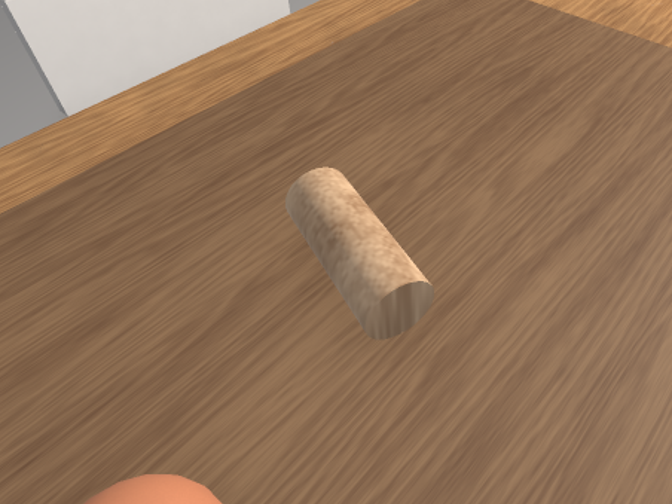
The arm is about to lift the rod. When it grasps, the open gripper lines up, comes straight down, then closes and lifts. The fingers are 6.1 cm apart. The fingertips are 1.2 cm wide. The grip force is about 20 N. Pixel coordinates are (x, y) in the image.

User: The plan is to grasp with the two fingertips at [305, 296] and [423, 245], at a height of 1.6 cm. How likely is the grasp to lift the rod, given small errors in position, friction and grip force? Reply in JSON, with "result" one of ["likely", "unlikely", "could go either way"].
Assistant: {"result": "likely"}
